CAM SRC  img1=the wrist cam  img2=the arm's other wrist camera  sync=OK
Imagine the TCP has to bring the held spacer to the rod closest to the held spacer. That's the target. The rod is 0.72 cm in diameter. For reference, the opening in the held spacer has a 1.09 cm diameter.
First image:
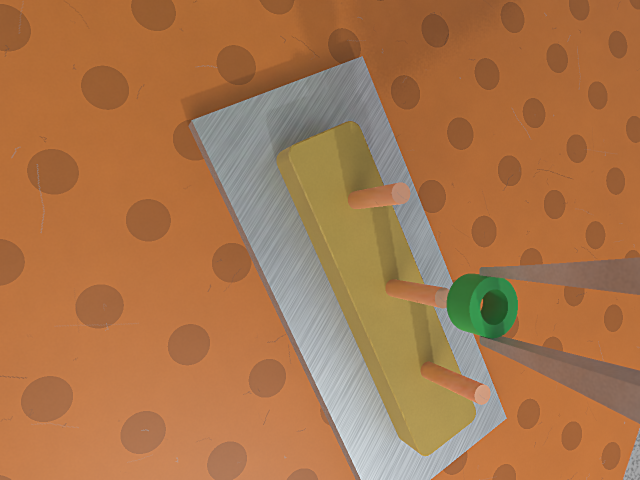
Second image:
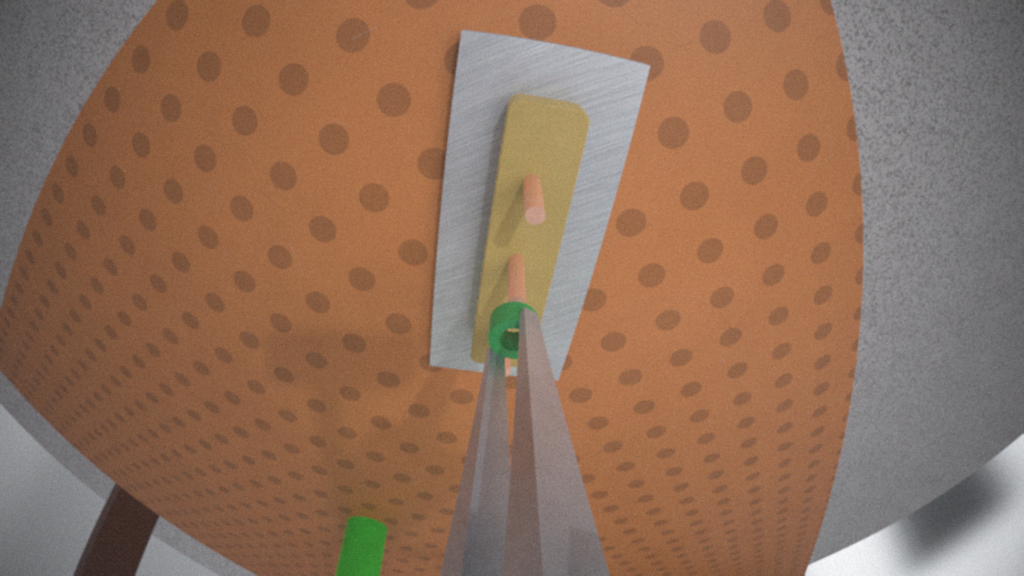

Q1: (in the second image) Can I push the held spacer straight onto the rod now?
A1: Yes. It's lined up and straight, so slide it straight on.
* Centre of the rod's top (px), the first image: (443, 297)
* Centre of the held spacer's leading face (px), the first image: (469, 302)
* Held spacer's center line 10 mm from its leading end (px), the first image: (491, 306)
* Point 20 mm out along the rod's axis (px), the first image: (483, 305)
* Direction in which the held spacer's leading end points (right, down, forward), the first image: [-0.38, 0.00, 0.92]
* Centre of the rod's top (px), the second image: (516, 303)
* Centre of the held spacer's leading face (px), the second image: (514, 320)
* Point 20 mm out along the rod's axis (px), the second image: (517, 336)
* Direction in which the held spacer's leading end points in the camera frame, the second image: [0.00, -0.57, 0.82]
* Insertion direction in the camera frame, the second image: [0.00, -0.57, 0.82]
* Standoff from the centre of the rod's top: 11.9 mm
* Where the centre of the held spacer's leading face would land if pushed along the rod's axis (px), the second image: (514, 302)
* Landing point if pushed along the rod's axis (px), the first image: (446, 297)
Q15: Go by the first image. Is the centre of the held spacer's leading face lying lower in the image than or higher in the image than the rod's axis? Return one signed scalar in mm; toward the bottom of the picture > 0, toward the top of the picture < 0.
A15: -0.2
